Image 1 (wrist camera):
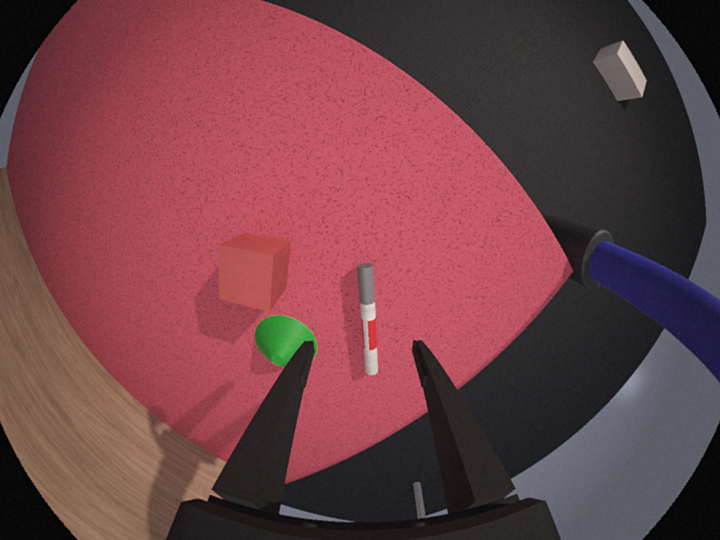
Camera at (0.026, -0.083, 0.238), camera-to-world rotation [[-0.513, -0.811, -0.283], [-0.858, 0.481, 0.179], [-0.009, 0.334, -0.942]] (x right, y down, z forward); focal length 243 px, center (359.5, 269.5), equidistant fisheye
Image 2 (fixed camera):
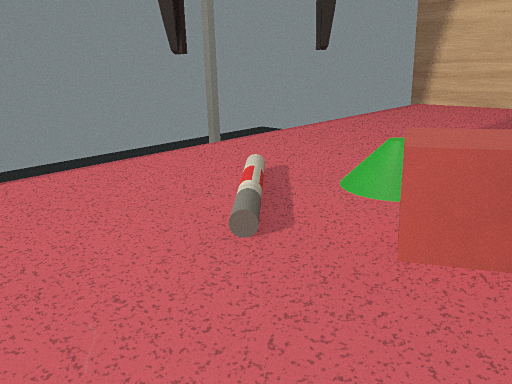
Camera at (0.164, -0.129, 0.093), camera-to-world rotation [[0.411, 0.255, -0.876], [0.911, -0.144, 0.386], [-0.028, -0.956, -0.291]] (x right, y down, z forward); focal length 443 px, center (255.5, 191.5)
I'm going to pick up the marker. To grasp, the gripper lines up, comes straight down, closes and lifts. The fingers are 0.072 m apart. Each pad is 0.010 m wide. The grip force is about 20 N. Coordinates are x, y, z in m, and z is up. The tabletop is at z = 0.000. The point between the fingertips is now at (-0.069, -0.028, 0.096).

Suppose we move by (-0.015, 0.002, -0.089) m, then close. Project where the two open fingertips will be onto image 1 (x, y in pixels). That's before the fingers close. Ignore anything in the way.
(335, 306) and (401, 305)

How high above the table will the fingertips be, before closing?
0.007 m

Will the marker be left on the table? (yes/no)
no
